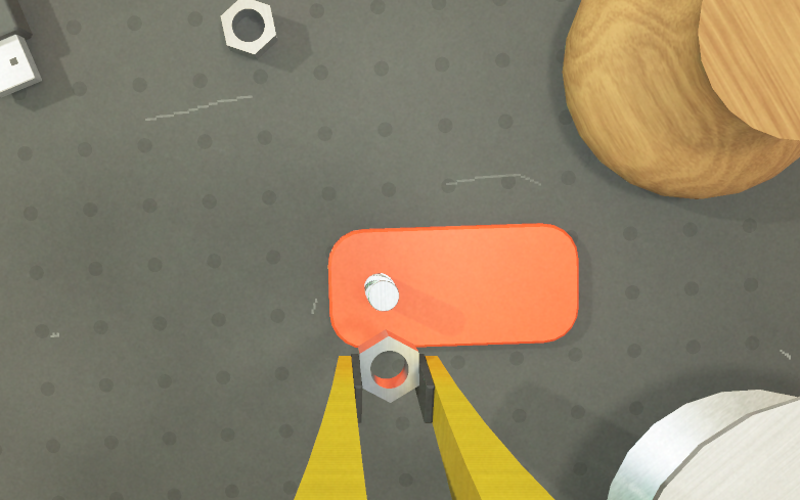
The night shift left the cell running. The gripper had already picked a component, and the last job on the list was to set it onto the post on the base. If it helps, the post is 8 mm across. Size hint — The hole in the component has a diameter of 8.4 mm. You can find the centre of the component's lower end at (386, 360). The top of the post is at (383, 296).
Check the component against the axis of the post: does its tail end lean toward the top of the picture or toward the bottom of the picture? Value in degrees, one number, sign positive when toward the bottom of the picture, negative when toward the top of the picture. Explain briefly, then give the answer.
Leading end at (386, 360)
10 mm back along its center line: (391, 374)
If it were straight, that would be at (391, 374)
The difference has a component of 0.0 px toward the top of the picture
At about 4.62 px/mm, that's 0.0 / 4.62 = 0.0 mm
Its tail end leans asin(0.0 / 10) = 0° that way
Answer: 0
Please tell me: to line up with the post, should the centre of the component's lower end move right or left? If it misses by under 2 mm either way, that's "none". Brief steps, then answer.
Leading end at (386, 360), post at (383, 296)
Gap along the axis ≈ 10.6 mm
Pushed straight on, it lands at (381, 348)
Its miss has a component of 1.7 px left
Scale that way ≈ 4.08 px/mm
Offset = 1.7 / 4.08 = 0.4 mm
Answer: none
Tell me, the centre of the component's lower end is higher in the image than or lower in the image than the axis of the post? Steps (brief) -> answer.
Leading end at (386, 360), post at (383, 296)
Gap along the axis ≈ 10.6 mm
Pushed straight on, it lands at (381, 348)
Its miss has a component of 52.8 px toward the bottom of the picture
Scale that way ≈ 4.03 px/mm
Offset = 52.8 / 4.03 = 13.1 mm
Answer: lower
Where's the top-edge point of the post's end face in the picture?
(383, 280)
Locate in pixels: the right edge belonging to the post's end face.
(399, 296)
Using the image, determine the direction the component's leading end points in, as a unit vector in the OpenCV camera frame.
[0.00, -0.06, 1.00]
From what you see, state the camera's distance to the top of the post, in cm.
15.2 cm
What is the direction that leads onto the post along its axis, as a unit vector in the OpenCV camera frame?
[0.00, -0.06, 1.00]
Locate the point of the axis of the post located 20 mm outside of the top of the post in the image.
(393, 312)
